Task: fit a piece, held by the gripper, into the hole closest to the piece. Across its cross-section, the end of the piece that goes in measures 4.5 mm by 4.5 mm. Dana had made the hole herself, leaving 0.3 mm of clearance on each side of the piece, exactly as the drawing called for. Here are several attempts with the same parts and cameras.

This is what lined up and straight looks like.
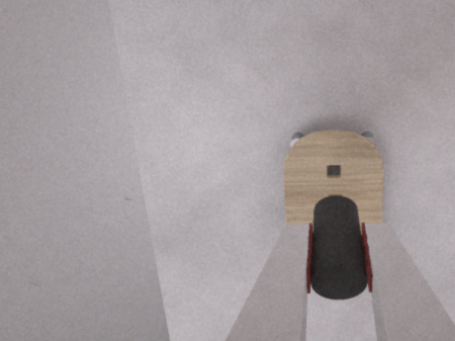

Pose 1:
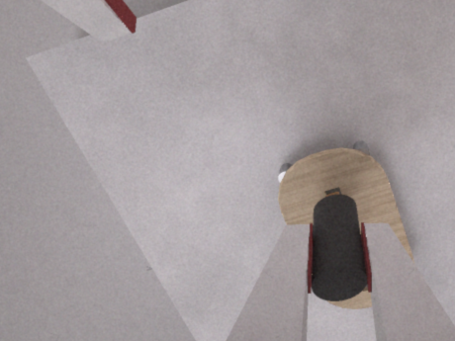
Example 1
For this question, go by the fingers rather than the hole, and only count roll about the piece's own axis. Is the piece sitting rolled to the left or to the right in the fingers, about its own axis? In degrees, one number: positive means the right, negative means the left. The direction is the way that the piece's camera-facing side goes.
-17.5
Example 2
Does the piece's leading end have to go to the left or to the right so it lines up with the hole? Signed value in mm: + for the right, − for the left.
0.0
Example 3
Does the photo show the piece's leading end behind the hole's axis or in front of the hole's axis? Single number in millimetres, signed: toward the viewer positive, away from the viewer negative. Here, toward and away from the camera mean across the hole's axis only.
0.1
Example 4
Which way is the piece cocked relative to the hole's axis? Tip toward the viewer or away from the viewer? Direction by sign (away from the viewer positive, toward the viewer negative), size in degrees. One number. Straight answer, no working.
0.0
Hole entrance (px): (334, 195)
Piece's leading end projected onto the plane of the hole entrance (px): (334, 195)

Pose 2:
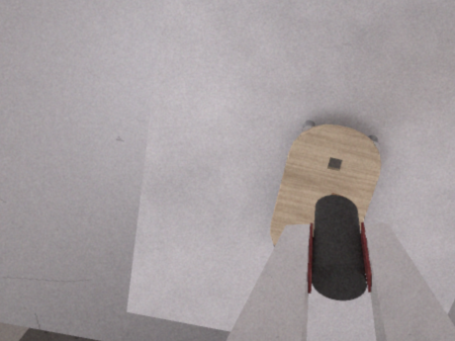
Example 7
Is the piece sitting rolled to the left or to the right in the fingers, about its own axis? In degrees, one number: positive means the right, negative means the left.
20.3
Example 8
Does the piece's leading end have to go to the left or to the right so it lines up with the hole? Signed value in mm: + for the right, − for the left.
0.1
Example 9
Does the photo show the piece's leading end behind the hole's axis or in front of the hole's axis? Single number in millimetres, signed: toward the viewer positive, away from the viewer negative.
2.9
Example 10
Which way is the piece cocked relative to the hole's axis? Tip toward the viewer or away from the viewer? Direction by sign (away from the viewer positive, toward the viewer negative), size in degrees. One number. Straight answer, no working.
1.2
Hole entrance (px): (335, 164)
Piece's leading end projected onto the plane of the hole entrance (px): (334, 157)

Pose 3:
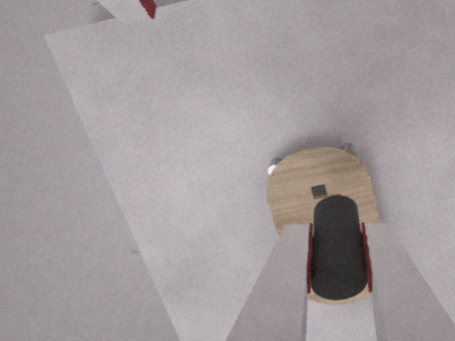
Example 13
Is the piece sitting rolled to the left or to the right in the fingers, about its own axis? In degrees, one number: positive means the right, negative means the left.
-10.1
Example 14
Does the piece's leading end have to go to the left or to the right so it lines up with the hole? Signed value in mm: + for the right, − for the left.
-5.3
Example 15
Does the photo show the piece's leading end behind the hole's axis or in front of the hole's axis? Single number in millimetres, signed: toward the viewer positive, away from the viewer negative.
2.6
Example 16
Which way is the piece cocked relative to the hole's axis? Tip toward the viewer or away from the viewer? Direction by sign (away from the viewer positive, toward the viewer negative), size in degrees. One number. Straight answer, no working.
-0.5
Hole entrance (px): (319, 191)
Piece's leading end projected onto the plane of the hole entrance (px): (334, 185)

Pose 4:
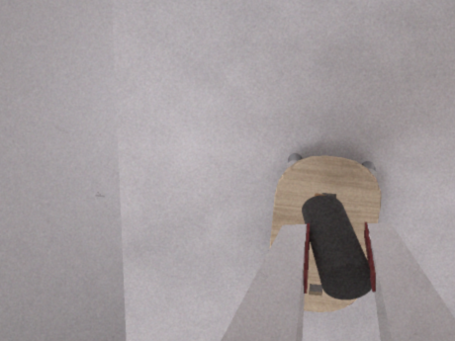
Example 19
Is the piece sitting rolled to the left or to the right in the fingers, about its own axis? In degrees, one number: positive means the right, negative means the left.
19.7
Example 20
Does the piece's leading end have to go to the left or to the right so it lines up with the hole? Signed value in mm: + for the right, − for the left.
3.5
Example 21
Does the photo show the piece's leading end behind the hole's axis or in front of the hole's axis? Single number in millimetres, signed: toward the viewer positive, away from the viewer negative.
5.3
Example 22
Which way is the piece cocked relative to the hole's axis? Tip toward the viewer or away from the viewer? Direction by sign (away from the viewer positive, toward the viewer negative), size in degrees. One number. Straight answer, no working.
-1.2
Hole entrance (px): (328, 199)
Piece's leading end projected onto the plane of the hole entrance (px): (318, 186)

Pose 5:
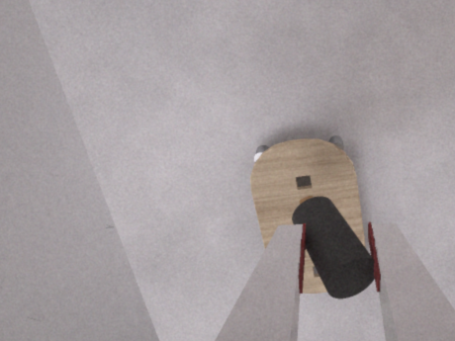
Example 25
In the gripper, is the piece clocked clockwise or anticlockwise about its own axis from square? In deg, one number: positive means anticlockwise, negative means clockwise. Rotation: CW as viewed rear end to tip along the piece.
14.8
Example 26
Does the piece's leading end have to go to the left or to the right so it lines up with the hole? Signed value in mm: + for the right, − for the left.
-1.0
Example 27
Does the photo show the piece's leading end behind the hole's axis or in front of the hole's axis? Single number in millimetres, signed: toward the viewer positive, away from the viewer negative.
-0.6
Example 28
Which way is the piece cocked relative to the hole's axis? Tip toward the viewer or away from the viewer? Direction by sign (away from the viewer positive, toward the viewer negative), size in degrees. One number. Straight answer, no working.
4.5
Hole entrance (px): (303, 182)
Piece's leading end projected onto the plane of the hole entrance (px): (306, 184)

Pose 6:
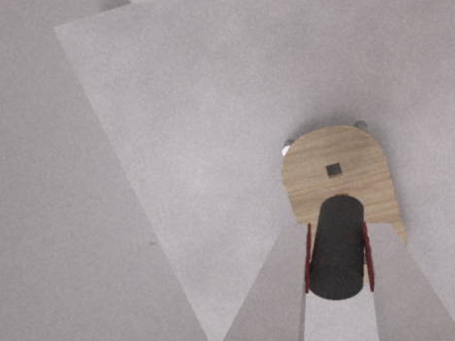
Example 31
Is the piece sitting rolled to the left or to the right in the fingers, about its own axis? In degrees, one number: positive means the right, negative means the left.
-6.7
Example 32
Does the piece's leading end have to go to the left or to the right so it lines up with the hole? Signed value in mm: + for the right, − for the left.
-2.4
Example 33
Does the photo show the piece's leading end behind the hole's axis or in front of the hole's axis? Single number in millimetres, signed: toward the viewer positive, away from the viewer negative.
-3.9
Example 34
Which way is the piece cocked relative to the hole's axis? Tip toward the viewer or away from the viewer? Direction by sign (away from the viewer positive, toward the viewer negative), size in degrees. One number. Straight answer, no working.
-0.5
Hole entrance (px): (334, 170)
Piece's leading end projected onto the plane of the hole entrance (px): (341, 180)

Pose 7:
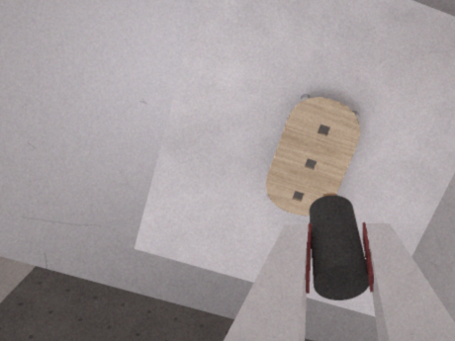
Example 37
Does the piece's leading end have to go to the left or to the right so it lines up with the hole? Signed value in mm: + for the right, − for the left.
-1.6
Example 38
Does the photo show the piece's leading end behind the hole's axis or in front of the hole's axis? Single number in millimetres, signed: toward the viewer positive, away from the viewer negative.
4.6
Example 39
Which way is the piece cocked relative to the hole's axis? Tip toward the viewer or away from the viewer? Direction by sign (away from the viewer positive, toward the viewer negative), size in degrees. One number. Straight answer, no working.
-1.4
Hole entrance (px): (323, 130)
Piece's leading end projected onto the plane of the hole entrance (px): (327, 121)
